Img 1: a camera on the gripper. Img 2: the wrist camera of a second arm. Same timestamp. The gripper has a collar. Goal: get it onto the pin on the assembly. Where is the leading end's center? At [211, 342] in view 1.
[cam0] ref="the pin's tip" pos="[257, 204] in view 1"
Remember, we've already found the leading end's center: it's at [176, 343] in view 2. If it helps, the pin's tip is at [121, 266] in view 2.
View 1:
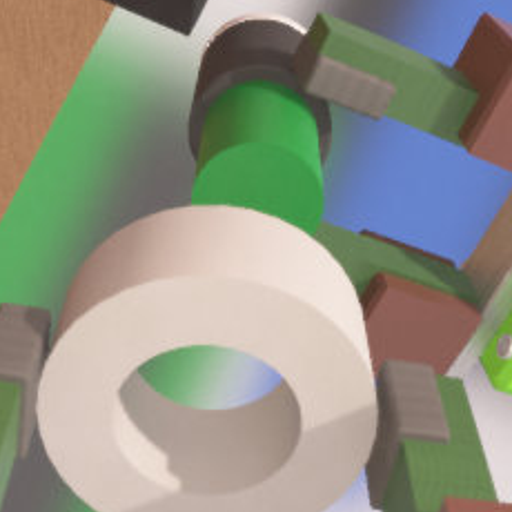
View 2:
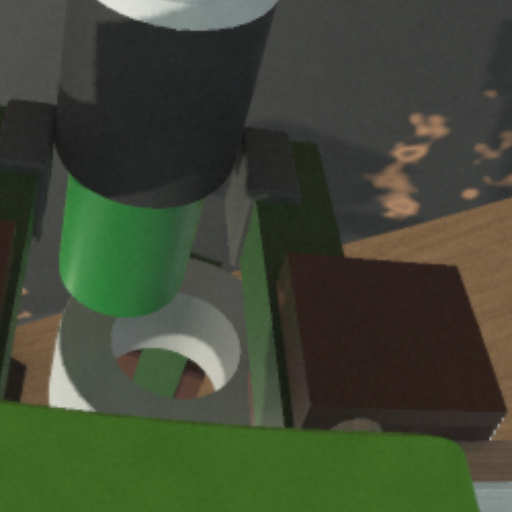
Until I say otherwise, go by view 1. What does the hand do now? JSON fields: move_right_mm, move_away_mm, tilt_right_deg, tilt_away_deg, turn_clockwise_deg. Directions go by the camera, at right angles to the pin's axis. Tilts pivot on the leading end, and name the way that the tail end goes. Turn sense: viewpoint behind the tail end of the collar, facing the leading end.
{"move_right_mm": 5.1, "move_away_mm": -11.2, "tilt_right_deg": -1, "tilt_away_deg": 1, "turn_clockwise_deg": 0}
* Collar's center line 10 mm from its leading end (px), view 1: [209, 384]
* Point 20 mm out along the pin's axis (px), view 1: [254, 270]
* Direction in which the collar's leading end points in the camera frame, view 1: [0.08, -0.46, 0.88]
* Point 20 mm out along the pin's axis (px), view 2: [107, 336]
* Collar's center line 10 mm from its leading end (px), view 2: [166, 373]
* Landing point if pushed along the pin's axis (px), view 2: [197, 271]
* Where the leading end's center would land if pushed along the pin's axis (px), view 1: [219, 266]
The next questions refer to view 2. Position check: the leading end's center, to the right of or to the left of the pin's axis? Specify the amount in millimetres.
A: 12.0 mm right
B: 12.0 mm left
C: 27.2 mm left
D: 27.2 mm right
A
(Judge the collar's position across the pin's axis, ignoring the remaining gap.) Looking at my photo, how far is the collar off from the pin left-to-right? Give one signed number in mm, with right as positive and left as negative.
+12.0 mm
